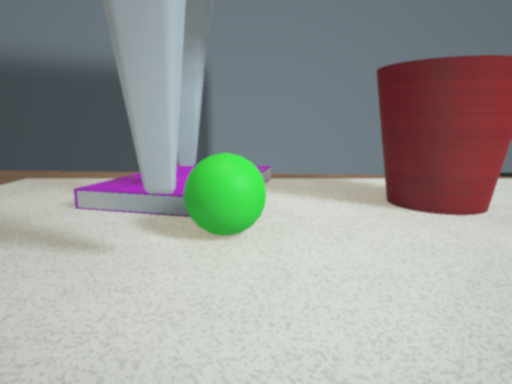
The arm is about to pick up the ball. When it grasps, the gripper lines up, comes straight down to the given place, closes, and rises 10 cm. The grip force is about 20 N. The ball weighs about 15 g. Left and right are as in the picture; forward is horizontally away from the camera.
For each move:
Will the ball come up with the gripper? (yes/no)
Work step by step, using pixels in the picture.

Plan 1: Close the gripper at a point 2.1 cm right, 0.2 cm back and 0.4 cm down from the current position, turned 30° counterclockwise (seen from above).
Open fingertips: (189, 176) and (275, 202)
Their height above the table: 2.2 cm
Way in: clear.
The fingers overlap it by 1.5 cm from their tips.
Width at the pads: 3.5 cm
Once gripped, the pads press on it about 10° from head-on.
Weight: about 15 g
Center of mass: (225, 194), 0.1 cm horizontally from the middle of where it's gripped
The pads can hold that.
Answer: yes
